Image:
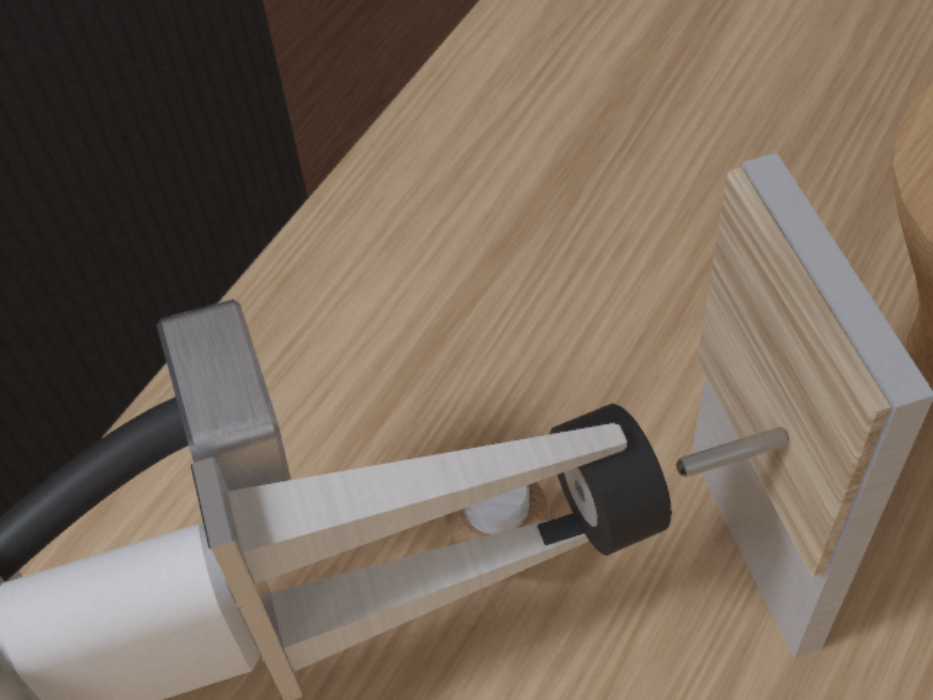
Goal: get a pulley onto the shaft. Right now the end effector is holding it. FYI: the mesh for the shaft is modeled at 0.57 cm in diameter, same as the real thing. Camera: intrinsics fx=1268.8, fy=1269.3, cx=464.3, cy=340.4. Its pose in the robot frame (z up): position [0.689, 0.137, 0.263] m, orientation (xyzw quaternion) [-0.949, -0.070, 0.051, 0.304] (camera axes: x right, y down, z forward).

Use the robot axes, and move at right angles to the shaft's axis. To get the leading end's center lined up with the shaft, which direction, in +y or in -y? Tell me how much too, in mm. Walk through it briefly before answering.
Move down in the image ≈ 4.0 mm, along [0.41, -0.79, -0.46]
Move away from the camera ≈ -3.6 mm, along [-0.21, 0.41, -0.89]
y: 4.0 × -0.79 + -3.6 × 0.41 = -4.6 mm
Answer: 4.6 mm -y

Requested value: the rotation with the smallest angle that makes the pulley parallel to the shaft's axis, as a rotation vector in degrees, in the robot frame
[0, 0, -6]

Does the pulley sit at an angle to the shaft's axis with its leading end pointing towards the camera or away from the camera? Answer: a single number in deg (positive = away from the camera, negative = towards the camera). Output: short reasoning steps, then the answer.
Leading end at (639, 465)
10 mm back along its center line: (606, 479)
If it were straight, that would be at (605, 476)
The difference has a component of 0.4 px towards the camera
At about 0.77 px/mm, that's 0.4 / 0.77 = 0.5 mm
Its tail end leans asin(0.5 / 10) = 3° that way, so its leading end points away from the camera
Answer: 3

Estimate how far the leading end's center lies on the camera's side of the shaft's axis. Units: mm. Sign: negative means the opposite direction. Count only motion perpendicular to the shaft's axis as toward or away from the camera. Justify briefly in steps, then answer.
Leading end at (639, 465), shaft at (678, 468)
Gap along the axis ≈ 9.3 mm
Pushed straight on, it lands at (670, 456)
Its miss has a component of 3.5 px away from the camera
Scale that way ≈ 0.96 px/mm
Offset = 3.5 / 0.96 = 3.6 mm
Answer: -3.6

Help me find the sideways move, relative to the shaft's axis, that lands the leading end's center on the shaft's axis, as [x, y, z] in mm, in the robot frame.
[2.4, -4.6, 1.4]

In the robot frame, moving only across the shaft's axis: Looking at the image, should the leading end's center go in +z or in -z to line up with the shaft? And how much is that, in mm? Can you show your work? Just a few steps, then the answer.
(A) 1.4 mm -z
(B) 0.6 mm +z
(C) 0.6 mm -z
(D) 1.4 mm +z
Move down in the image ≈ 4.0 mm, along [0.41, -0.79, -0.46]
Move away from the camera ≈ -3.6 mm, along [-0.21, 0.41, -0.89]
z: 4.0 × -0.46 + -3.6 × -0.89 = 1.4 mm
Answer: D
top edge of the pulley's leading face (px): (612, 403)
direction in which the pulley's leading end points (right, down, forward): [0.91, -0.35, 0.20]
